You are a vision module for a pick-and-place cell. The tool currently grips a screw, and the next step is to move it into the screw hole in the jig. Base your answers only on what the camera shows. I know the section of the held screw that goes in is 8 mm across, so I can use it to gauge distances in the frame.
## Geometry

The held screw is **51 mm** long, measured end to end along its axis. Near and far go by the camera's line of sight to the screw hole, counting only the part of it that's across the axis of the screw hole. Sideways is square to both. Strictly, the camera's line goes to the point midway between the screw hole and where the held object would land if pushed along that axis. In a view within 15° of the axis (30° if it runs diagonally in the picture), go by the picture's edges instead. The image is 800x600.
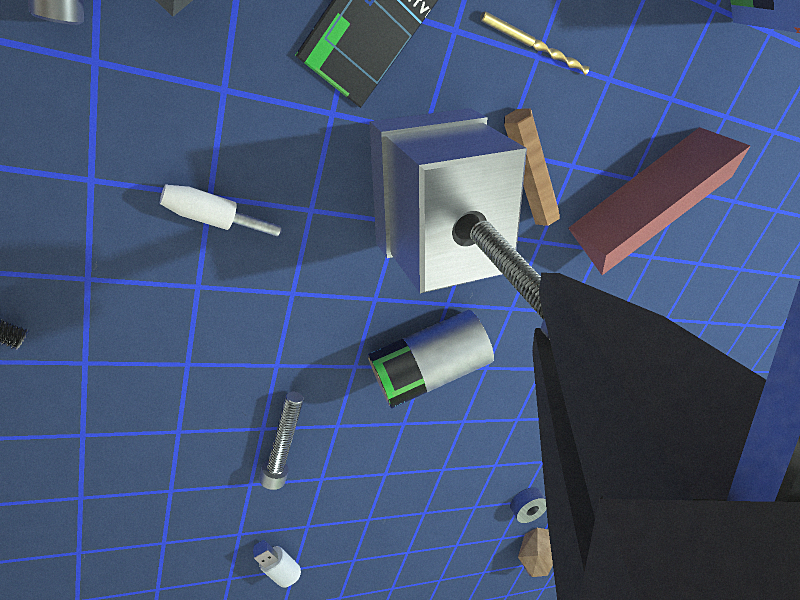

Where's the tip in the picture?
[479, 230]
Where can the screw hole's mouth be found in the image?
[469, 228]
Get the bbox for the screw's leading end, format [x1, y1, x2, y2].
[469, 220, 490, 239]
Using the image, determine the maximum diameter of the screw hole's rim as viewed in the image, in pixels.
28
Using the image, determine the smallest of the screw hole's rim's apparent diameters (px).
22
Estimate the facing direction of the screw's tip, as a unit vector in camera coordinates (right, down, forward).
[-0.42, -0.64, 0.64]
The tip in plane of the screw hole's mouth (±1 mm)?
Yes
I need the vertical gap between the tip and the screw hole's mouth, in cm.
0.09
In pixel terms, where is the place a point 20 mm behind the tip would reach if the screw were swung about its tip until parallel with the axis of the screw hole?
[510, 258]
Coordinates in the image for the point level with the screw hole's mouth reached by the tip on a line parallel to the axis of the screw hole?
[478, 229]
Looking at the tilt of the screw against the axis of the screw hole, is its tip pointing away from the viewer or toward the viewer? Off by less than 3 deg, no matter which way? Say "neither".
Toward
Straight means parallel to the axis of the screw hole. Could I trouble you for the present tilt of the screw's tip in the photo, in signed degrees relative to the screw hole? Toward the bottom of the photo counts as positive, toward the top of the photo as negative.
-4°
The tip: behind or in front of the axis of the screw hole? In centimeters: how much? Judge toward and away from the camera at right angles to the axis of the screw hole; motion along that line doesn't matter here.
0.27 cm behind
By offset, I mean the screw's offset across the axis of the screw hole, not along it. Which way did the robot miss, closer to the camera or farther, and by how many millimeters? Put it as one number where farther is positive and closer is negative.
+2.7 mm
